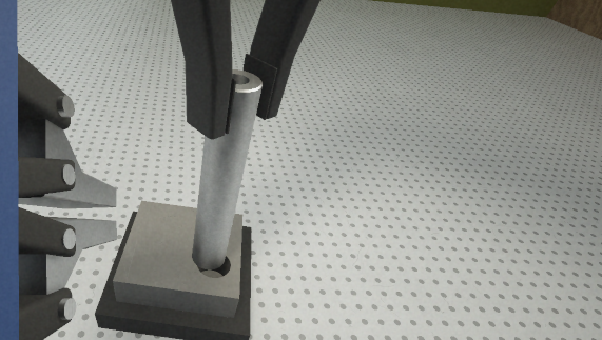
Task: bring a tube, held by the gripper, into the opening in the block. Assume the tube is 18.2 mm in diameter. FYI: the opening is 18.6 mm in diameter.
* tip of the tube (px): (208, 256)
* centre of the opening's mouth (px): (213, 263)

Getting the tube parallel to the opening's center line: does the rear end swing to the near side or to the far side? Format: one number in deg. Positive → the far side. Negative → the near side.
-0.4

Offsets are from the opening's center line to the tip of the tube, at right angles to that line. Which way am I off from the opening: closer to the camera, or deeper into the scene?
Deeper into the scene.

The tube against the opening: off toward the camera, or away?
away
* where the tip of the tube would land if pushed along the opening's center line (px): (208, 258)

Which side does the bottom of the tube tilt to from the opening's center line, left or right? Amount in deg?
0.4° left
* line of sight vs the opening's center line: 38.4°
